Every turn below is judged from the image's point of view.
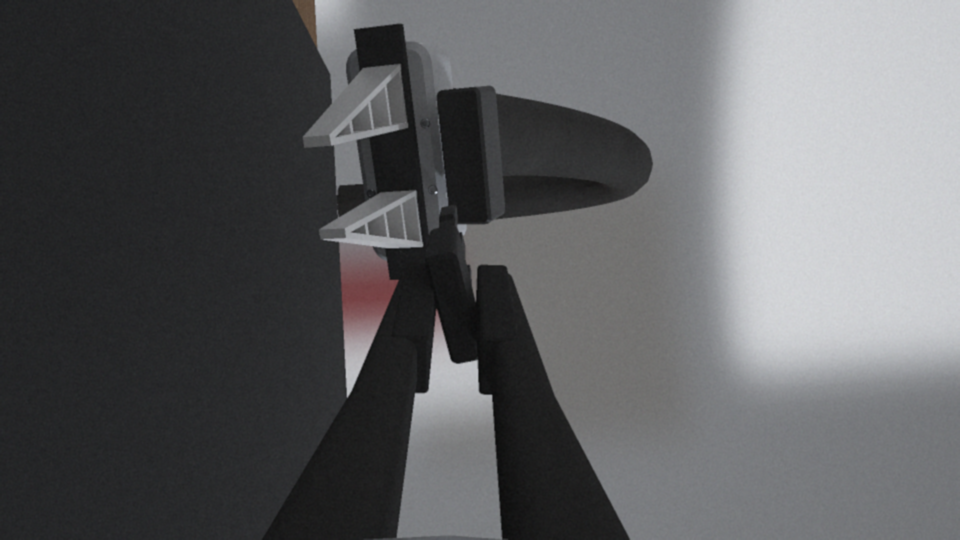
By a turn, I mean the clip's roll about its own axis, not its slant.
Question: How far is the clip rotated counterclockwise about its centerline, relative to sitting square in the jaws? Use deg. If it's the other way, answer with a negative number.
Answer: +14
